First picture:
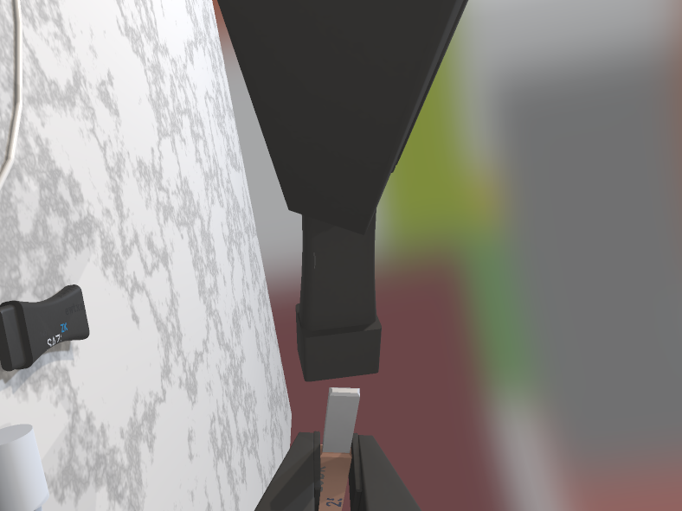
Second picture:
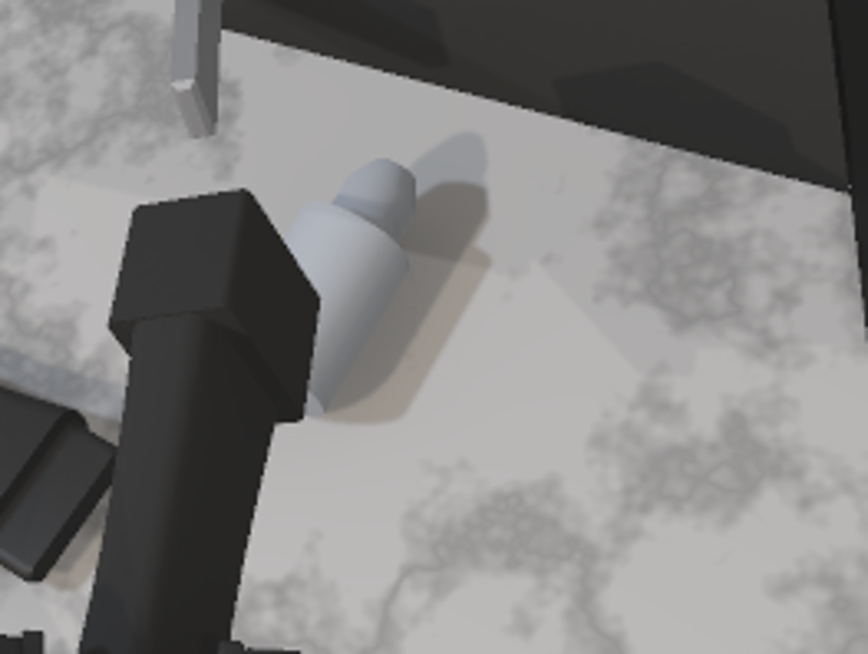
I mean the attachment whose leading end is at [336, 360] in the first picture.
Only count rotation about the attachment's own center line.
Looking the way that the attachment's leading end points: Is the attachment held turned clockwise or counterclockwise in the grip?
counterclockwise

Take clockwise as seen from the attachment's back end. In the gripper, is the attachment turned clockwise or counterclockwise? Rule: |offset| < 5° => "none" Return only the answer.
counterclockwise
